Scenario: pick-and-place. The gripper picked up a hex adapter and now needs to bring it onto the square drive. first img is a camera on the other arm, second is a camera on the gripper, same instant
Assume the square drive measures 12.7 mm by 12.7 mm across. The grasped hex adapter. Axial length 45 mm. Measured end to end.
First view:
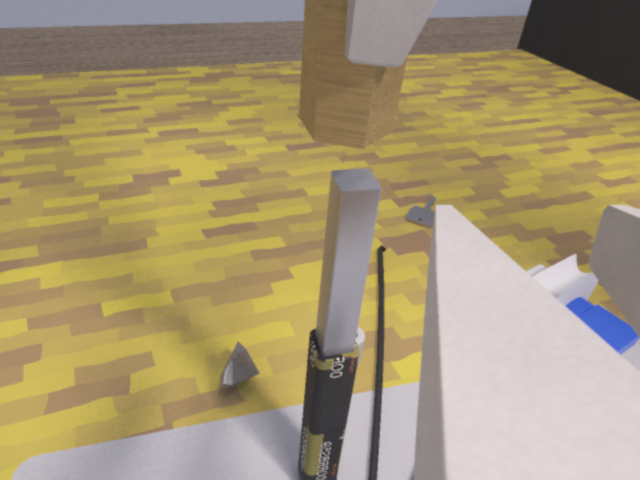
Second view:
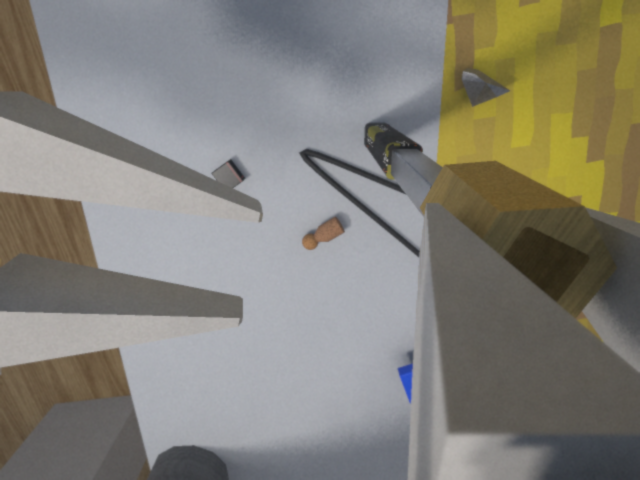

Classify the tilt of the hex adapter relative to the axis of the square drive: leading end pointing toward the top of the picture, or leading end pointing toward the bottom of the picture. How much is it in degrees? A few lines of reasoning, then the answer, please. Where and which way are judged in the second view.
Leading end at (468, 203)
30 mm back along its center line: (506, 242)
If it were straight, that would be at (517, 244)
The difference has a component of 2.1 px toward the top of the picture
At about 4.53 px/mm, that's 2.1 / 4.53 = 0.5 mm
Its rear end leans asin(0.5 / 30) = 1° that way, so its leading end points toward the bottom of the picture
Answer: 1 degree down
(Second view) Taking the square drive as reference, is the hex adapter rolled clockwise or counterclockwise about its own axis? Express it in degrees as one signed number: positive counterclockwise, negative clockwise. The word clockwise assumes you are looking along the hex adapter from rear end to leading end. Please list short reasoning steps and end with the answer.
Across its leading end, its midline runs from (444, 241) to (493, 163)
Matched to the square drive, that would run from (462, 245) to (474, 158)
So it's rolled about 24° clockwise
Answer: -24
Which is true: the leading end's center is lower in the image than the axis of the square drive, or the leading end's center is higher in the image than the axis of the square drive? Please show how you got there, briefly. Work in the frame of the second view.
Leading end at (468, 203), square drive at (448, 204)
Gap along the axis ≈ 17.6 mm
Pushed straight on, it lands at (449, 188)
Its miss has a component of 16.3 px toward the top of the picture
Scale that way ≈ 3.05 px/mm
Offset = 16.3 / 3.05 = 5.3 mm
Answer: Higher
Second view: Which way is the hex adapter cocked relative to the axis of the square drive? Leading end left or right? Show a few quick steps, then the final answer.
Leading end at (468, 203)
30 mm back along its center line: (506, 242)
If it were straight, that would be at (517, 244)
The difference has a component of 11.0 px left
At about 4.8 px/mm, that's 11.0 / 4.8 = 2.3 mm
Its rear end leans asin(2.3 / 30) = 4° that way, so its leading end points right
Answer: Right
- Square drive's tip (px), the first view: (355, 179)
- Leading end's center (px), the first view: (345, 125)
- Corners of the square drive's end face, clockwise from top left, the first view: (330, 170), (369, 168), (382, 188), (341, 191)
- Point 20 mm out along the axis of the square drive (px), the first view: (364, 116)
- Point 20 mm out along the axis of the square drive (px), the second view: (469, 224)
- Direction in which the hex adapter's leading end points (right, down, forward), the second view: [0.08, -0.35, 0.93]
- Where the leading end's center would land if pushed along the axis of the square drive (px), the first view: (339, 180)
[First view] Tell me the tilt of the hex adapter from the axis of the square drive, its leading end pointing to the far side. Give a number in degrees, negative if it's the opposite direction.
+4
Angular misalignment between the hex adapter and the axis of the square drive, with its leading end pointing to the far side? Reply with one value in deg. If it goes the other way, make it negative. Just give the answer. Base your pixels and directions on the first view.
+4
